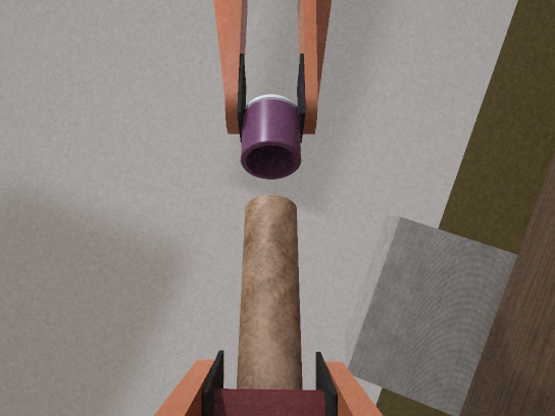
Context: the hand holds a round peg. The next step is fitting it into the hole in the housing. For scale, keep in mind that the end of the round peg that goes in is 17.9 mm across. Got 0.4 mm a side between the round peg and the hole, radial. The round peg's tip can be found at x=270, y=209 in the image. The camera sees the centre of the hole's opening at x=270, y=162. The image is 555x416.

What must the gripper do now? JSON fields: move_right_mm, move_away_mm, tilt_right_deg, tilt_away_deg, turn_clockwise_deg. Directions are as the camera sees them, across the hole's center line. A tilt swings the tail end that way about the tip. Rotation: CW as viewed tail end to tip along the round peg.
{"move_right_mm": -0.2, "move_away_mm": -0.1, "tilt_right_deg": 0, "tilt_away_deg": 0, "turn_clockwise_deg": 0}
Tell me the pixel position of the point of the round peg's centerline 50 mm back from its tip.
x=269, y=360
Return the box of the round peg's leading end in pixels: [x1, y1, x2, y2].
[245, 195, 296, 222]
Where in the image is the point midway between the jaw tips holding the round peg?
x=269, y=387
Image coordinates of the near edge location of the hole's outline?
x=270, y=145
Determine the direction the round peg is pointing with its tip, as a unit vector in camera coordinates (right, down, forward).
[0.02, -0.85, 0.53]
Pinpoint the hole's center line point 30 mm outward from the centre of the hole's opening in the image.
x=270, y=232
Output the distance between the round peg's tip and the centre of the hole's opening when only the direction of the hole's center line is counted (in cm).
2.1 cm
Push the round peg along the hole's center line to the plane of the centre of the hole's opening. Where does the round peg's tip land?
x=271, y=162
